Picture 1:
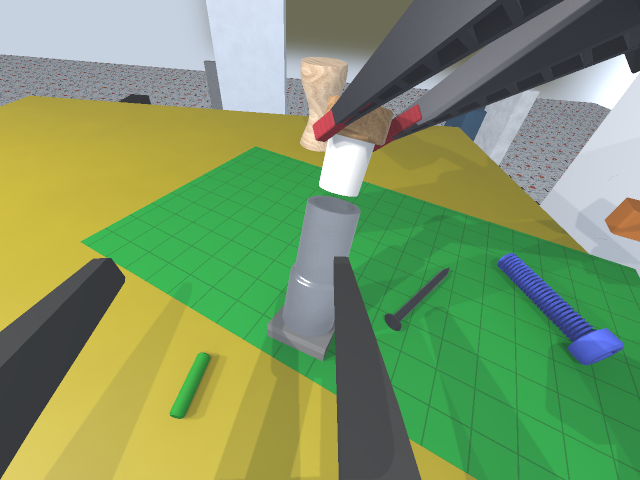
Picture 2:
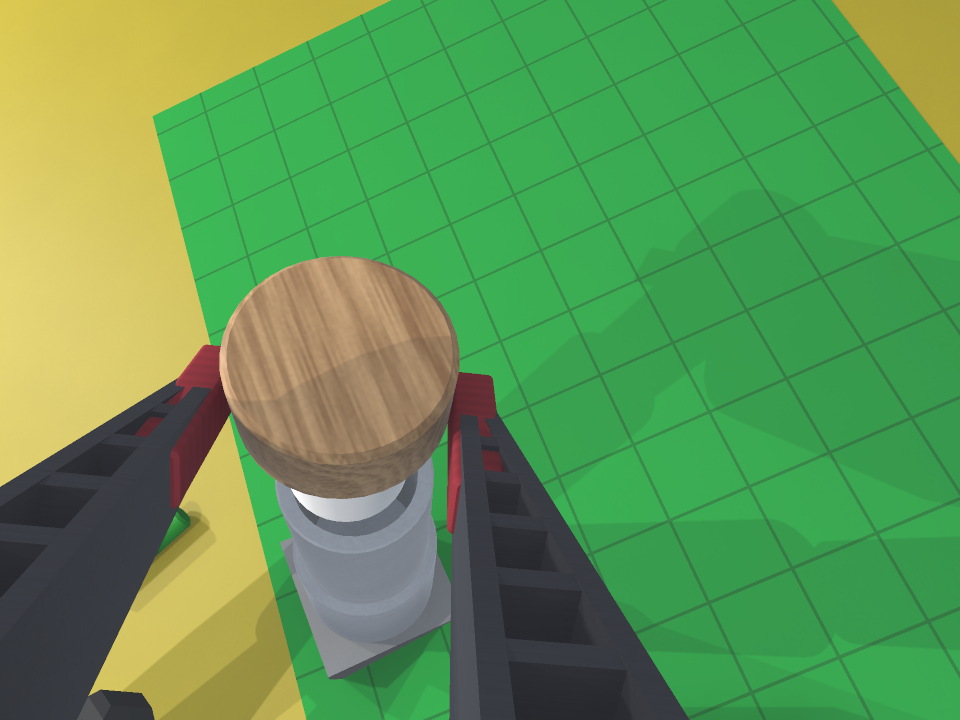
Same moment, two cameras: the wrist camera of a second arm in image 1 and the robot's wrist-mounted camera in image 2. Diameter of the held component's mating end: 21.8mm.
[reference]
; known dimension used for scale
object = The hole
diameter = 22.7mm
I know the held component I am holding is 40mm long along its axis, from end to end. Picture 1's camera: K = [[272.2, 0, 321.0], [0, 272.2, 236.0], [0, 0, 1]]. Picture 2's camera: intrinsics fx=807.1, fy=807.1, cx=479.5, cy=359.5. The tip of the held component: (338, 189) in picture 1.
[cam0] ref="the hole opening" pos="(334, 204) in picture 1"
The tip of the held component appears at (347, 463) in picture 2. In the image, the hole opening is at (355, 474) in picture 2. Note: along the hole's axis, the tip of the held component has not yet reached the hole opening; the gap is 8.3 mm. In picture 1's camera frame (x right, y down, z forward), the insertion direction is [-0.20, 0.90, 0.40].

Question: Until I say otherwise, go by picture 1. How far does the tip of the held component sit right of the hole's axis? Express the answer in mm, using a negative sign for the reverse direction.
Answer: 0.3
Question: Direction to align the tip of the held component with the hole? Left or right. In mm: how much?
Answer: 0.3 mm left
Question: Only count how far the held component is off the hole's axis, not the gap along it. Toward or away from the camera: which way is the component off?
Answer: Toward the camera
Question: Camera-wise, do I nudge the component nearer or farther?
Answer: farther
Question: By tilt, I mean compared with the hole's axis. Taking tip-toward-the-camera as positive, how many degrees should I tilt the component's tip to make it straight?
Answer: -2 degrees
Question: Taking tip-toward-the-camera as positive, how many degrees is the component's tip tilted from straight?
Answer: 2 degrees
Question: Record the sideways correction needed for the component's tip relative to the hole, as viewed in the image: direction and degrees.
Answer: Right, 2°
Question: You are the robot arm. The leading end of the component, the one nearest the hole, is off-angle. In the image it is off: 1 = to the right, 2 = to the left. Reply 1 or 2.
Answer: 2
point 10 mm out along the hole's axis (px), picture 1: (338, 185)
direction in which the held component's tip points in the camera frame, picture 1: [-0.24, 0.90, 0.37]
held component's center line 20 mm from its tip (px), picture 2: (345, 415)
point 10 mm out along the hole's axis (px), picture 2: (352, 454)
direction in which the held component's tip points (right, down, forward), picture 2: [-0.12, 0.47, 0.87]
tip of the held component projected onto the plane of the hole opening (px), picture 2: (350, 480)
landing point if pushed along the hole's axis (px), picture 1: (334, 205)
